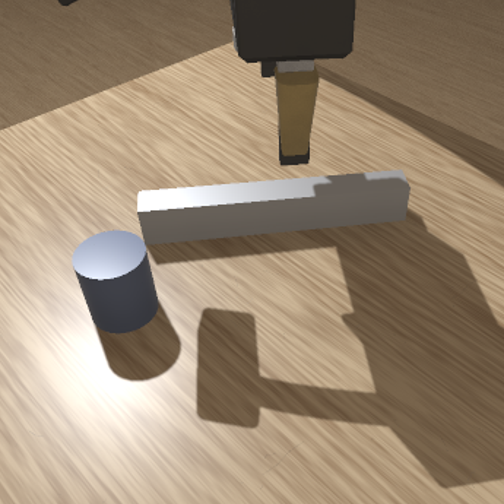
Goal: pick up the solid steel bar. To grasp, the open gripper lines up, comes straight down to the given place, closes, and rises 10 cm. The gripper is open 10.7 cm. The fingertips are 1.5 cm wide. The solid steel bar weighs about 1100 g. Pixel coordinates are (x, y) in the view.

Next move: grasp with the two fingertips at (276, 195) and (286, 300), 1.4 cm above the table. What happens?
It's held firmly, and lifts cleanly.
